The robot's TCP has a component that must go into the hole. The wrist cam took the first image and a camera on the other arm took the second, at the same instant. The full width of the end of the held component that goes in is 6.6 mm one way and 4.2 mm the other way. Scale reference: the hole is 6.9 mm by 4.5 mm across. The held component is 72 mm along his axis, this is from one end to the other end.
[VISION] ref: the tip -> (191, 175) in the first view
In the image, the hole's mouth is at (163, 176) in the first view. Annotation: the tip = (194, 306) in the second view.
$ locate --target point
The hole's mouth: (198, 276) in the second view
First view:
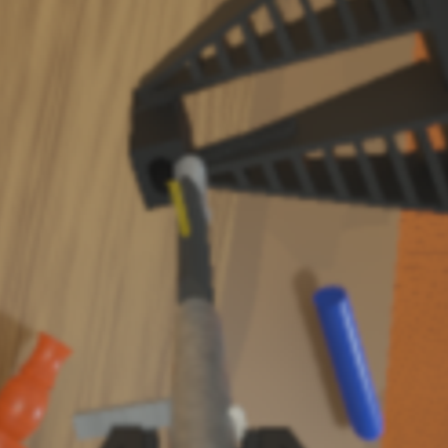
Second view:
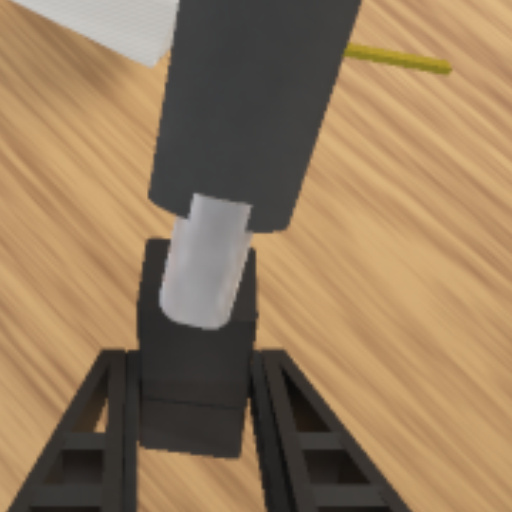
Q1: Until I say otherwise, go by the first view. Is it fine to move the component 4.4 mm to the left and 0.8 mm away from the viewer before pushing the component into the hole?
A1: No. Tilt the component's tail end 7° away from the viewer, pivoting on its tip. Roll it 3° anticlockwise, as seen from its tail end. Then make that move, and guide it straight in.
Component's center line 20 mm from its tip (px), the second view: (234, 140)
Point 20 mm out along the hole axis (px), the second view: (207, 114)
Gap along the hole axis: 1.3 mm
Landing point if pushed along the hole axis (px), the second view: (194, 316)
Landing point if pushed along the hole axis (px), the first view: (191, 170)

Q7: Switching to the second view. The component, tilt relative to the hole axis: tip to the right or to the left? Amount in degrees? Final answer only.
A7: 7° left

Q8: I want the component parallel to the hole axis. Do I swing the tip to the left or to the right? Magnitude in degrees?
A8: 7° right
